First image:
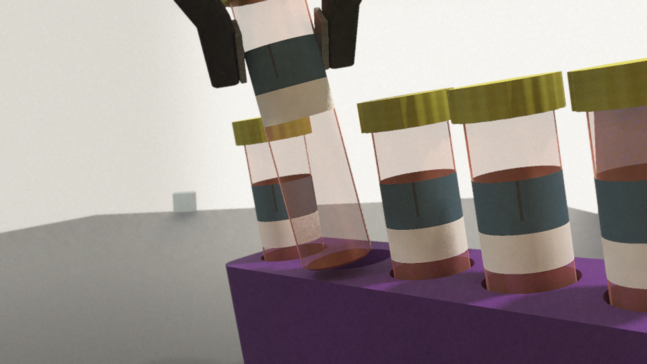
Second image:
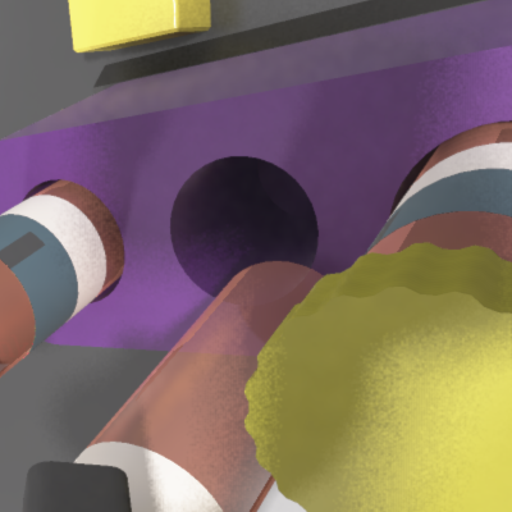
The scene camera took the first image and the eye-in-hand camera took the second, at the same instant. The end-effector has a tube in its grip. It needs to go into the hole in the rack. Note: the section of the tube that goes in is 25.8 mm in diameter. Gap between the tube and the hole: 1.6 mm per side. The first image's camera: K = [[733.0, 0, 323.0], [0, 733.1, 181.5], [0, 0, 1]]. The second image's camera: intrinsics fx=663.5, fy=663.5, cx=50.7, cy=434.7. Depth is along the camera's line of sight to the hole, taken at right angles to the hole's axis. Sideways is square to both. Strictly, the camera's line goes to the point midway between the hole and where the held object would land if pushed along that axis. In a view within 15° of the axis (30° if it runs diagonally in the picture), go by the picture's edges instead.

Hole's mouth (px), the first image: x=355, y=259
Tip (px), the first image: x=337, y=259
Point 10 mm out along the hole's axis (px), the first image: x=350, y=233
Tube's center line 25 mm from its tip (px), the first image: x=319, y=192
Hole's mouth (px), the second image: x=239, y=235
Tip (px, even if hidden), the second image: x=286, y=321
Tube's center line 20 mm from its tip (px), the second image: x=241, y=382
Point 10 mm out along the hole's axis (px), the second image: x=218, y=256
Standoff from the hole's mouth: 4.8 mm
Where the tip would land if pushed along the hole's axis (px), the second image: x=294, y=310
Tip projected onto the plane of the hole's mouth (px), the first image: x=339, y=272
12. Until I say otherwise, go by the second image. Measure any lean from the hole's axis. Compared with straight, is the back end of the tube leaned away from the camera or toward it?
Away from the camera
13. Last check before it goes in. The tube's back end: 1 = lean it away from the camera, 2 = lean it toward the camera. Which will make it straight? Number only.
2
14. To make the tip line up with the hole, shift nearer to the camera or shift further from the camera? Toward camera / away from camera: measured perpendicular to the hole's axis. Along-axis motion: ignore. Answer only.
Nearer
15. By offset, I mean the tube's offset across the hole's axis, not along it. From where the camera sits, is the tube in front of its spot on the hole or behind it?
behind
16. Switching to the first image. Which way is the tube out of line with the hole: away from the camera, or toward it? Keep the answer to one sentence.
It is out of line toward the camera.
